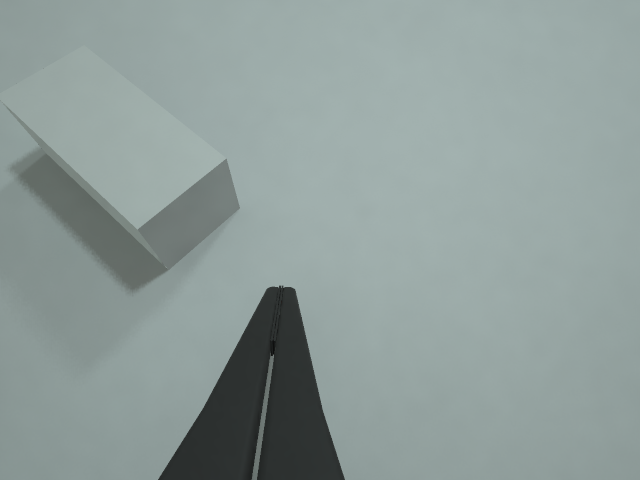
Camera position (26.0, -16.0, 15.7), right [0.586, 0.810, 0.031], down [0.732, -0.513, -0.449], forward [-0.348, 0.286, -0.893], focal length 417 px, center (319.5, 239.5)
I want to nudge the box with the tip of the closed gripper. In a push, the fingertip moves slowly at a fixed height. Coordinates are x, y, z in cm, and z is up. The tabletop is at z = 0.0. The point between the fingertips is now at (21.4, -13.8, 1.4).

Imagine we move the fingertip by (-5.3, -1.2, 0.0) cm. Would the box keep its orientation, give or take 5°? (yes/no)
yes

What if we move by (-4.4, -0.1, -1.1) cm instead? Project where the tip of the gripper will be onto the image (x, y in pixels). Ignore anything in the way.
(223, 220)

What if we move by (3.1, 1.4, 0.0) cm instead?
(364, 338)
